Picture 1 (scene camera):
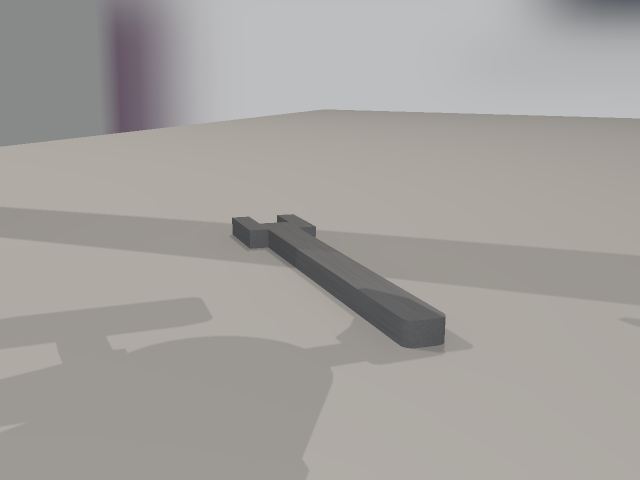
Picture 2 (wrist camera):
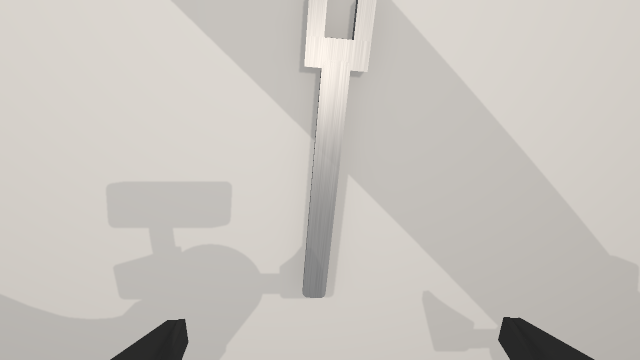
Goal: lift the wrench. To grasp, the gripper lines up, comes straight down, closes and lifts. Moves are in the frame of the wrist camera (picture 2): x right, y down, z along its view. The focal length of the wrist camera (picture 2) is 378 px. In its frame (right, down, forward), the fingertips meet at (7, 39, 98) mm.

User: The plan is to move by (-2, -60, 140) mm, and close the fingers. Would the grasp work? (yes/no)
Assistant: no

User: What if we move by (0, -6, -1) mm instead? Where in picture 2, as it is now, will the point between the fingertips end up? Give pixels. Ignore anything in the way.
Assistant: (345, 304)

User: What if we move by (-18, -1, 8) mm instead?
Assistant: (278, 313)

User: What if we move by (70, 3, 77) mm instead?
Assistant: (484, 268)

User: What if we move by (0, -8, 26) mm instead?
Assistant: (340, 272)
